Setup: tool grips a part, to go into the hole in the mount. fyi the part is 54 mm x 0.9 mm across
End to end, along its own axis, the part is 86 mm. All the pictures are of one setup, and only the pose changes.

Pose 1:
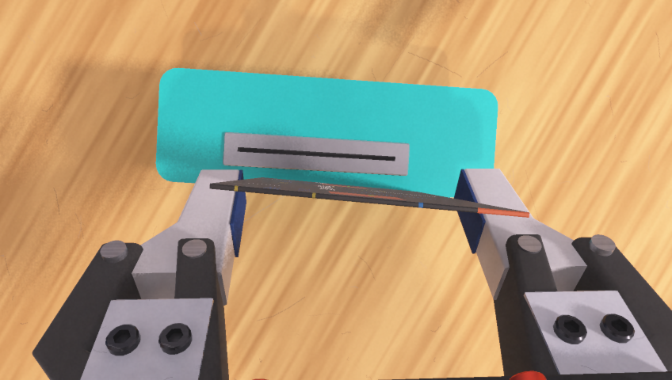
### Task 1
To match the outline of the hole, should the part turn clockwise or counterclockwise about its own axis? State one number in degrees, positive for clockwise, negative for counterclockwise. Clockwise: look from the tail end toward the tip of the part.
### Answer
-2.0
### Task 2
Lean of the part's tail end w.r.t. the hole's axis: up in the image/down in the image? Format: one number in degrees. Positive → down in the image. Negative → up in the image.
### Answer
0.0
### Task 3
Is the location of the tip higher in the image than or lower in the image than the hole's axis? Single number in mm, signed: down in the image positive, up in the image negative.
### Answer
11.0
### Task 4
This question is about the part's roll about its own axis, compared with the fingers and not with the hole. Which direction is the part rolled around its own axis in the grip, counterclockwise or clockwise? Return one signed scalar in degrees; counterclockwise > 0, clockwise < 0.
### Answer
-5.6
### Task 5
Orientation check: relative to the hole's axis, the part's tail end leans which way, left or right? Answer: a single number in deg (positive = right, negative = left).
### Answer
0.0
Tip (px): (340, 185)
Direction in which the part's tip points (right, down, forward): [-0.05, -0.04, 1.00]

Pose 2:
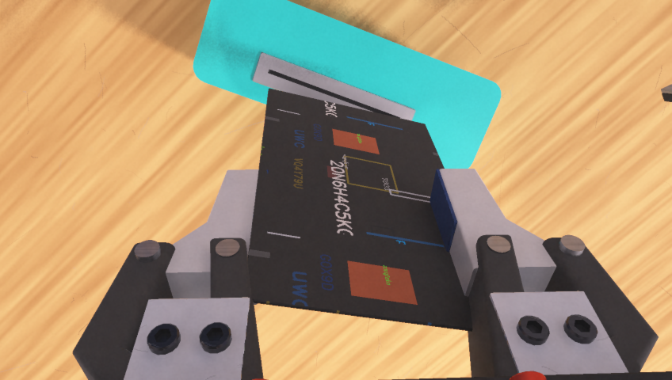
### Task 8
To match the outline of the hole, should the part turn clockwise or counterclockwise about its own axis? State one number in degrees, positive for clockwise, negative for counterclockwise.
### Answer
5.7
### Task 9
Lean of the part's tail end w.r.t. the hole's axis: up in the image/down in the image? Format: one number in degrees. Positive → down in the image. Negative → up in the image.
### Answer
21.6
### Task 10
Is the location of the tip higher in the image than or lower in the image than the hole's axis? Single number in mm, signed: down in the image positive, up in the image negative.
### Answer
1.8
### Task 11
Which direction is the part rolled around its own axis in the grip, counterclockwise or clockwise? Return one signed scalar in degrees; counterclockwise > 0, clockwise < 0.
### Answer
-14.2
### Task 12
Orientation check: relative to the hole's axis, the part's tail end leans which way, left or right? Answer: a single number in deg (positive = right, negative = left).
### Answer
0.3
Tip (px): (349, 107)
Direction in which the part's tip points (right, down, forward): [-0.06, -0.60, 0.80]

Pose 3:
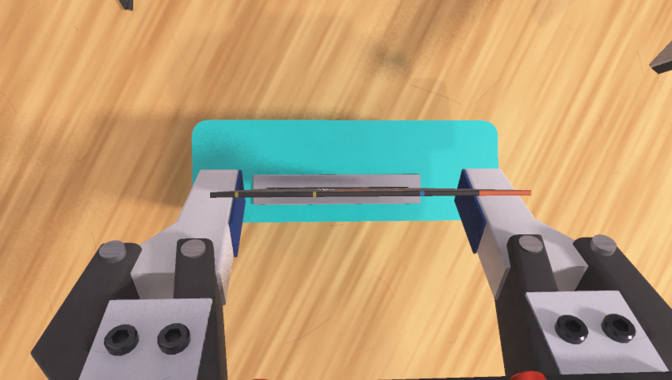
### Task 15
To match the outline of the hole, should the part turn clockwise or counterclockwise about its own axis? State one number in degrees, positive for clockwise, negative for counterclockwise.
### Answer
0.0
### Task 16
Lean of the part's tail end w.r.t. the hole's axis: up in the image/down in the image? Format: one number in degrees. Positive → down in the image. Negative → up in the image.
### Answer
0.0
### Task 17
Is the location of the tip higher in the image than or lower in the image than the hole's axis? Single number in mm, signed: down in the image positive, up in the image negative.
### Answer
0.0
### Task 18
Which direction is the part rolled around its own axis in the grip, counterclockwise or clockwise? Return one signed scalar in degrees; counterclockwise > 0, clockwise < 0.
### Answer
0.0
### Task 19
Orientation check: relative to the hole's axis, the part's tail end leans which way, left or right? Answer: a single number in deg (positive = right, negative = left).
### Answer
0.0
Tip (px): (340, 189)
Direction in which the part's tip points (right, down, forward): [-0.06, -0.01, 1.00]

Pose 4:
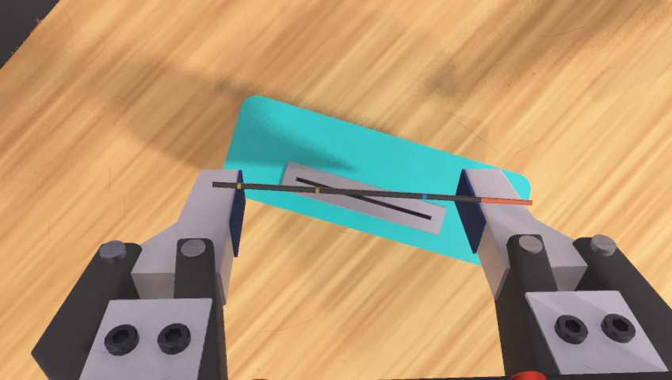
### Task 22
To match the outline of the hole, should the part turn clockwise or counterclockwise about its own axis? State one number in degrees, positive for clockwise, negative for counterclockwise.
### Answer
13.0
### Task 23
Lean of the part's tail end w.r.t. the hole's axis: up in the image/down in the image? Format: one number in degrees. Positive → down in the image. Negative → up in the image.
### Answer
0.0
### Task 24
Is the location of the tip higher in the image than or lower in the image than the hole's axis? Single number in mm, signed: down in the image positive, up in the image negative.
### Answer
-3.6
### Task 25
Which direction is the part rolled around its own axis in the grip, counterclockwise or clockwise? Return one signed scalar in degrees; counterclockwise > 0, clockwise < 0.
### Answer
-3.7
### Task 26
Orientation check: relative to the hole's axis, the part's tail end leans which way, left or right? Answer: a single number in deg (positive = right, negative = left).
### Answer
0.4
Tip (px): (338, 189)
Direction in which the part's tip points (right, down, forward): [-0.07, -0.01, 1.00]

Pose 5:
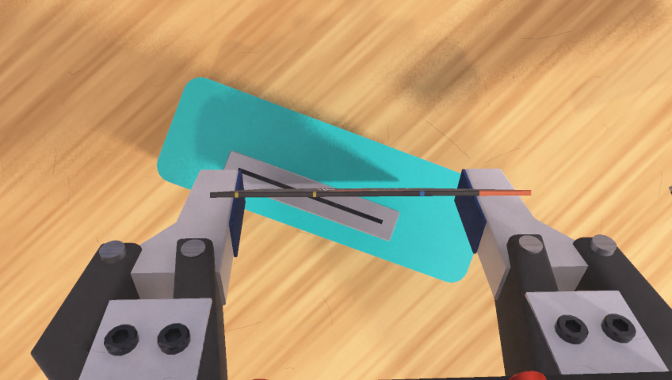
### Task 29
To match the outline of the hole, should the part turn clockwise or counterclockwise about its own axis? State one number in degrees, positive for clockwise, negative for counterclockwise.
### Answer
20.5
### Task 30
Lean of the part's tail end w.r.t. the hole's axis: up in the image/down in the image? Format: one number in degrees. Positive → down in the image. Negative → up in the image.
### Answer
0.0
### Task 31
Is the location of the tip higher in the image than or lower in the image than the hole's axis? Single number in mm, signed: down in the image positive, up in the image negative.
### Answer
-2.4
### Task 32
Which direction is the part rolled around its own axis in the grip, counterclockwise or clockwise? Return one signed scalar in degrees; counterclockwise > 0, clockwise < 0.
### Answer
0.0
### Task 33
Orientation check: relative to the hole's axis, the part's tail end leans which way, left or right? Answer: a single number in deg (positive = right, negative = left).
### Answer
0.0
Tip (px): (340, 189)
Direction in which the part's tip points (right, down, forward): [-0.06, -0.01, 1.00]

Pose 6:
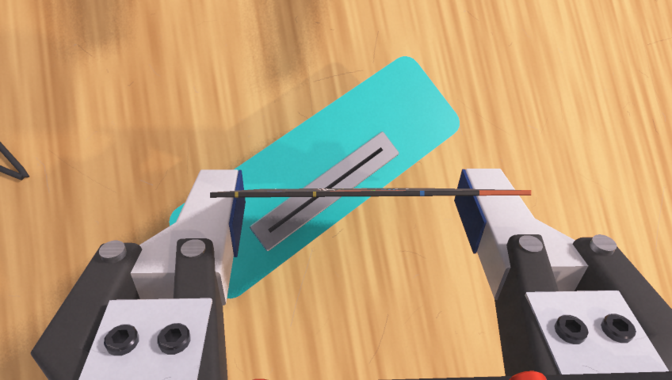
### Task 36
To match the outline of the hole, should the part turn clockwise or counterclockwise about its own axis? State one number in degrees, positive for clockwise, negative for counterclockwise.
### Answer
-35.9
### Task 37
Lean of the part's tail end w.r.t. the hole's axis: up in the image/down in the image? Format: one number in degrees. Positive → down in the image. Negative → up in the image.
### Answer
10.0
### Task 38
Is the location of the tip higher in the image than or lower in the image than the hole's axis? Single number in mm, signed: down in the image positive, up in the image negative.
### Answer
3.1
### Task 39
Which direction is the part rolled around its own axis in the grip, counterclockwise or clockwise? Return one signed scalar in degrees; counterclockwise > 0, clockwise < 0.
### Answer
0.0
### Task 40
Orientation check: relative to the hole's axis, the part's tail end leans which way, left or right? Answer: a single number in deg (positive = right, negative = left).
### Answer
-6.2
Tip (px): (340, 189)
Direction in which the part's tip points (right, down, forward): [-0.06, -0.01, 1.00]

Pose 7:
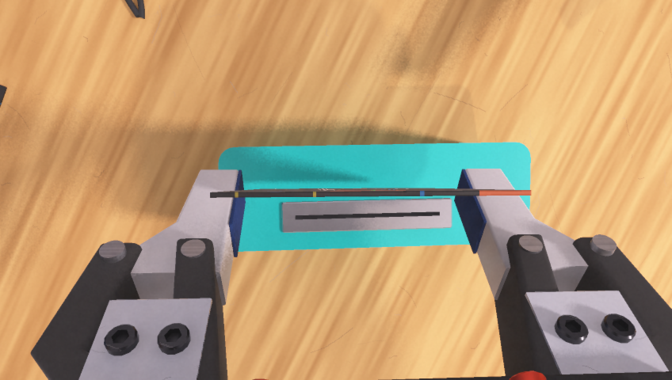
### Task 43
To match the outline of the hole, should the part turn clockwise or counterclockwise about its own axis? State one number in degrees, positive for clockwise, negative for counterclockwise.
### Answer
-1.0
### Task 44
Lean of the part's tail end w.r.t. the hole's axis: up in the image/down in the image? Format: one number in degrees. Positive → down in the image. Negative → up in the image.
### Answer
-4.5
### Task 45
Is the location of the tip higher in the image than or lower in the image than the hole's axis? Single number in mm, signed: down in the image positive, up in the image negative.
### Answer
-10.9
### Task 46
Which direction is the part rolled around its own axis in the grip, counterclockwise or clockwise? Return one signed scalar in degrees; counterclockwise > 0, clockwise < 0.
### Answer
0.0
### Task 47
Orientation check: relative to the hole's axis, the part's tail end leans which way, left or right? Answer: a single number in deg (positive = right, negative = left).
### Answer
-0.5
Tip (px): (340, 189)
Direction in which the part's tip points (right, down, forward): [-0.06, -0.01, 1.00]

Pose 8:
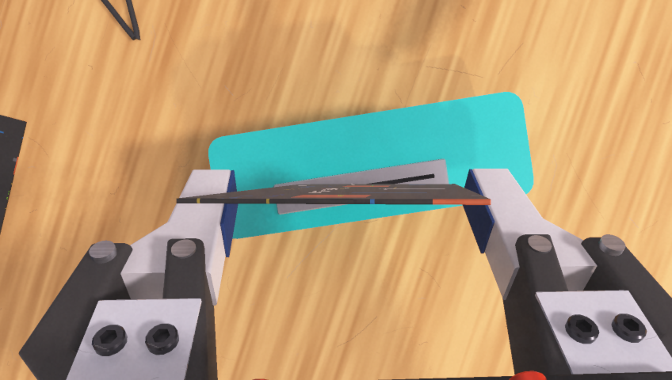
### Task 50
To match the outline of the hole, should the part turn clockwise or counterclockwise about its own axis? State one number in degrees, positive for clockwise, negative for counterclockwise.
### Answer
-8.3
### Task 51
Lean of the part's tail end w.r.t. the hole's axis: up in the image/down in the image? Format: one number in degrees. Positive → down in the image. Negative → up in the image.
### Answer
1.1
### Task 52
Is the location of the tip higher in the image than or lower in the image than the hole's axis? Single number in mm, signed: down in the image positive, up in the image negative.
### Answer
-0.7
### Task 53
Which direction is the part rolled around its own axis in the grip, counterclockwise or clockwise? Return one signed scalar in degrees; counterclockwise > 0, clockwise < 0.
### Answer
0.2
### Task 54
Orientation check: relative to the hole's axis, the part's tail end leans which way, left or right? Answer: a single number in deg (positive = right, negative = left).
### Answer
-8.0
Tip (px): (374, 185)
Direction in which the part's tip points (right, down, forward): [0.18, -0.04, 0.98]
